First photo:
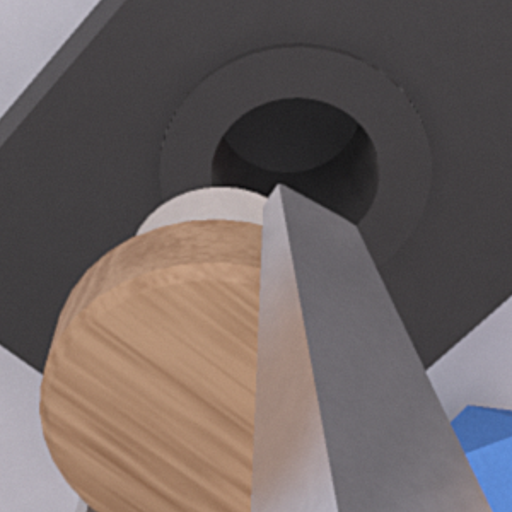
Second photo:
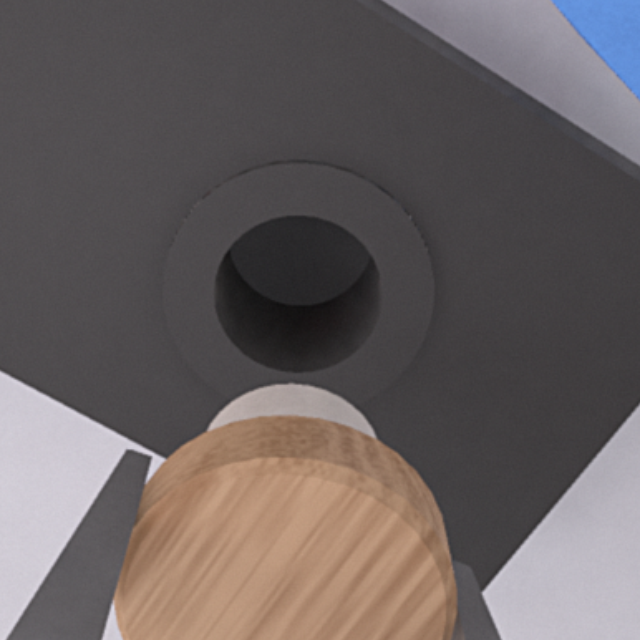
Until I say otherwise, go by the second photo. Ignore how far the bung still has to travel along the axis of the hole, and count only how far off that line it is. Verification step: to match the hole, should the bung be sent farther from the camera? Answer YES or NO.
NO
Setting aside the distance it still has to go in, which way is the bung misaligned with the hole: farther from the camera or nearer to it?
Farther
